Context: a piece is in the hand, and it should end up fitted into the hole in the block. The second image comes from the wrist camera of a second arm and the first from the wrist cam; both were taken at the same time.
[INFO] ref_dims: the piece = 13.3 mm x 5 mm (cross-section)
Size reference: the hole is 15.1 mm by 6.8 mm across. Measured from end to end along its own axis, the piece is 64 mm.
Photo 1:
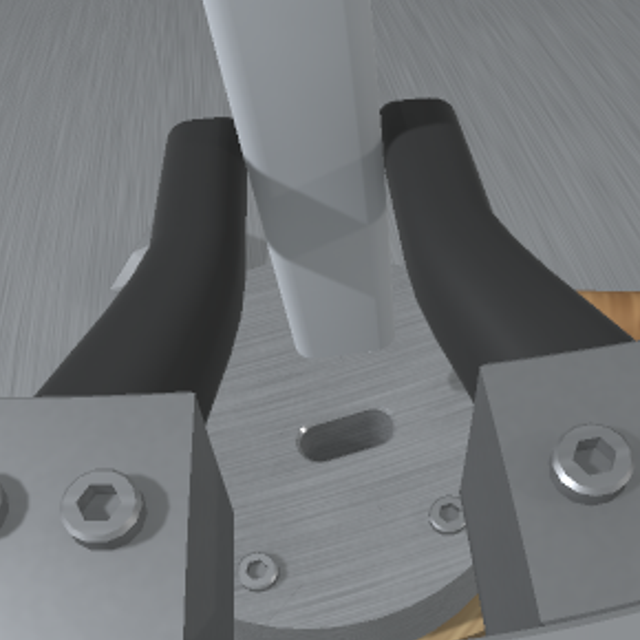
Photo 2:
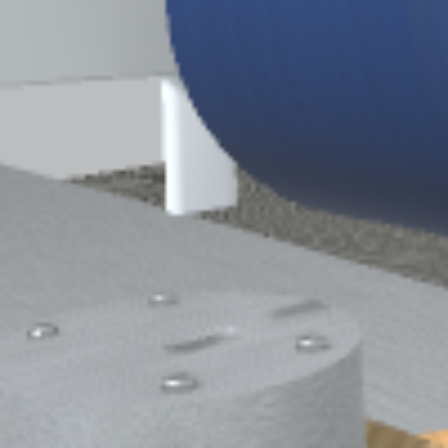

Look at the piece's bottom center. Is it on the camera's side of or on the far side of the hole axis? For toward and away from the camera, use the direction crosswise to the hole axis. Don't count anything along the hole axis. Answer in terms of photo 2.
Far side
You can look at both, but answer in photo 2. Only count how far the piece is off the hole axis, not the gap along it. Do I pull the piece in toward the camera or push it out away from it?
Pull it in toward the camera, 1.0 mm.
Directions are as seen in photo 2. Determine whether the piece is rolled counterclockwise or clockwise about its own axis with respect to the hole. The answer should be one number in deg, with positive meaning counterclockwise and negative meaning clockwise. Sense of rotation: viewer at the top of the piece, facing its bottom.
-12
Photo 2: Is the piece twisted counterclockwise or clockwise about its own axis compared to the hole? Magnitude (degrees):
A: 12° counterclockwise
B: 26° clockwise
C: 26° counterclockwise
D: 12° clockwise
D
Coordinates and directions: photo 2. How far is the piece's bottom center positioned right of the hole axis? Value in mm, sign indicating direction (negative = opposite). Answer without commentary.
1.4
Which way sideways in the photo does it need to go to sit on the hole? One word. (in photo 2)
left
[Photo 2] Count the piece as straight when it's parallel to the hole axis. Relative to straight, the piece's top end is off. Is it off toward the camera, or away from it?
toward
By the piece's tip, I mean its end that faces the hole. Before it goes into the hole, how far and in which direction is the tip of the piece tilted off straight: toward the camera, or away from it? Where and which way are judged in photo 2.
6° away from the camera
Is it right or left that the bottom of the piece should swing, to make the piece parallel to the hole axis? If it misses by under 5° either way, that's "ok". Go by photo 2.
ok
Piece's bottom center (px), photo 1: (345, 338)
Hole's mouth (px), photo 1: (346, 433)
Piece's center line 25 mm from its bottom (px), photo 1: (325, 220)
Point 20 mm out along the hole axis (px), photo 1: (335, 361)
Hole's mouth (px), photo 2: (204, 340)
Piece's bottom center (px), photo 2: (202, 206)
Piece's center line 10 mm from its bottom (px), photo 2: (200, 152)
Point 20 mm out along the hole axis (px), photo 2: (196, 233)
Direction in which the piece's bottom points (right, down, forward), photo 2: [-0.02, 0.89, 0.45]
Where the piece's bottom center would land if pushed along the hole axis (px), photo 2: (211, 338)
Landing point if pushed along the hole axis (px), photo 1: (357, 430)
